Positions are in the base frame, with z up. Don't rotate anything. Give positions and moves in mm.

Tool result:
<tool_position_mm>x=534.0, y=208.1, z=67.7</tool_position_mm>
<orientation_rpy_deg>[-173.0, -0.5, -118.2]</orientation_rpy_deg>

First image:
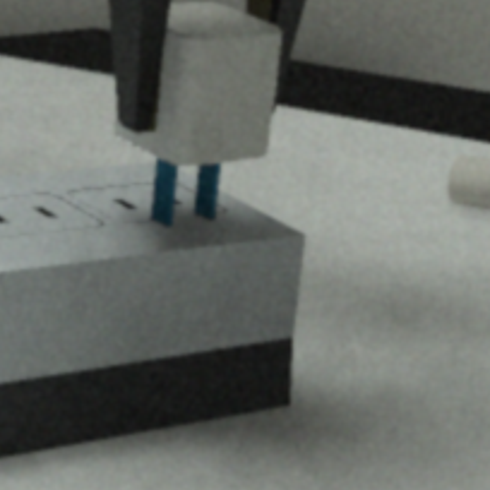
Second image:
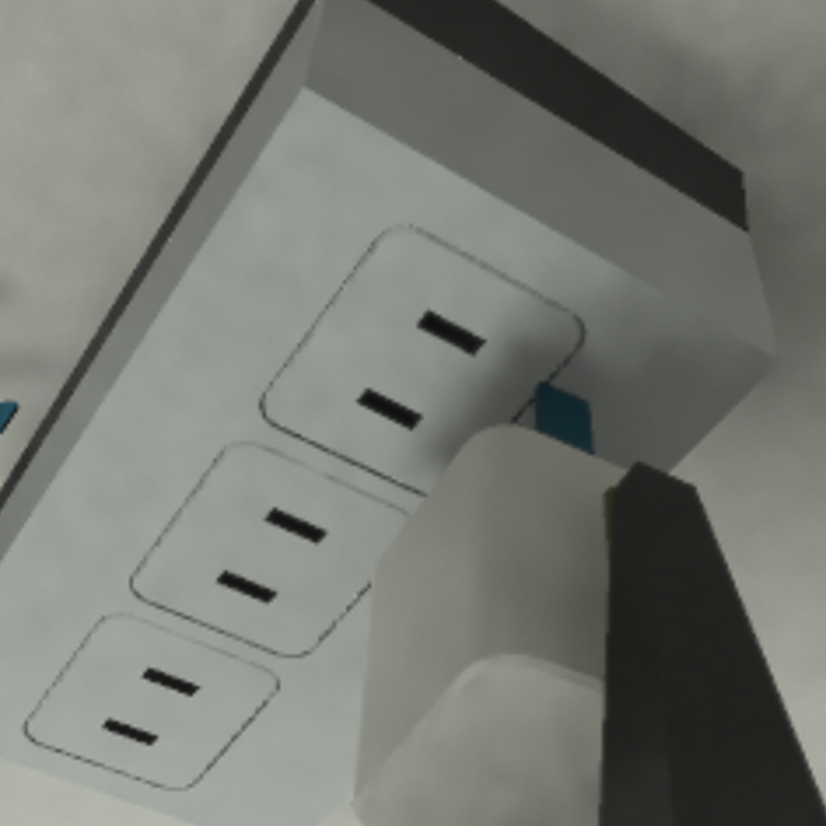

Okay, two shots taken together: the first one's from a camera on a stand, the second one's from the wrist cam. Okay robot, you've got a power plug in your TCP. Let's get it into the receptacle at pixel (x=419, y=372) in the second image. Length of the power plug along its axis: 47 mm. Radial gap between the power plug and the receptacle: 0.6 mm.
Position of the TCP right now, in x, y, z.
x=534.0, y=208.1, z=67.7
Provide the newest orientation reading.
[-173.0, -0.5, -118.2]
